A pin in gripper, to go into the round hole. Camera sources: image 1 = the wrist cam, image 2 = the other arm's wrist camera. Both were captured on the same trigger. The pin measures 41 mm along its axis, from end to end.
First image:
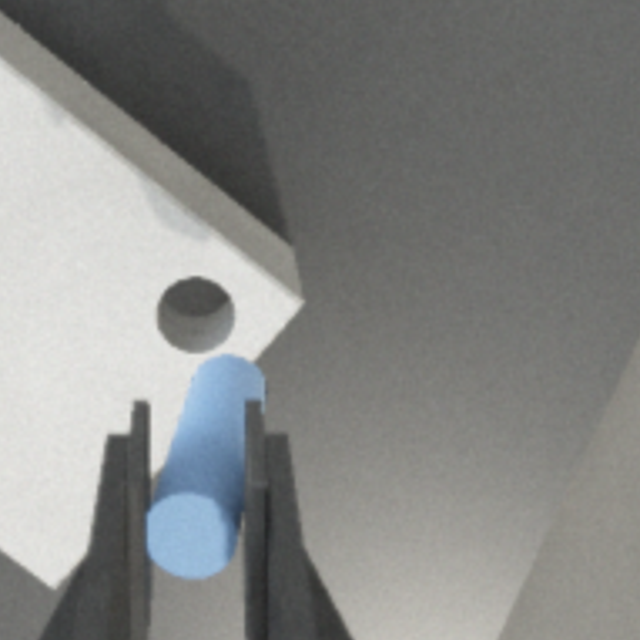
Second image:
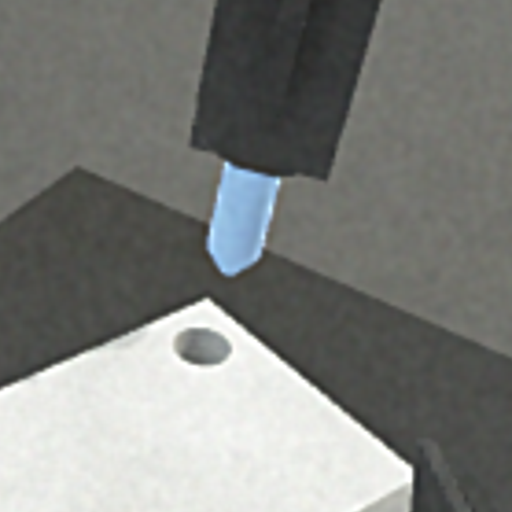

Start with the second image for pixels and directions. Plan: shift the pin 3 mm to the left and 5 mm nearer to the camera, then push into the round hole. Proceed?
Not yet. Tilt the pin's rear end 4 degrees to the left and 8 degrees further from the camera, pivoting on its leading end. Then make that move, and push it straight in.
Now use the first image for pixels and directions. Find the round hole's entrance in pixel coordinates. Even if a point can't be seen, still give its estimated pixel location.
(195, 315)
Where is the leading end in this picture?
(233, 370)
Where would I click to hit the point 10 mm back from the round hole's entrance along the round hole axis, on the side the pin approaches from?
(195, 338)
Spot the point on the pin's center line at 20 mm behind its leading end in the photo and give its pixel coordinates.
(214, 442)
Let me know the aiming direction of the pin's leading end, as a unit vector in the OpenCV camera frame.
[0.13, -0.29, 0.95]
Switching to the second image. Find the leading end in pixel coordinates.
(228, 269)
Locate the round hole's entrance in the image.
(201, 346)
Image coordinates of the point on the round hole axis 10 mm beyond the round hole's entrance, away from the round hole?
(207, 305)
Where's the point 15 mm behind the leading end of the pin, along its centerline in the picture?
(242, 210)
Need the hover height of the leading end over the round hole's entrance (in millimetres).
15
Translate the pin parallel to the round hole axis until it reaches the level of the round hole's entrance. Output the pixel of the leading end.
(219, 332)
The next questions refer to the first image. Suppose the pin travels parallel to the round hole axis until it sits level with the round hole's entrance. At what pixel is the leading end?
(231, 332)
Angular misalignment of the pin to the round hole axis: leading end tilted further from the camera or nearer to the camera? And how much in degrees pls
4 degrees nearer
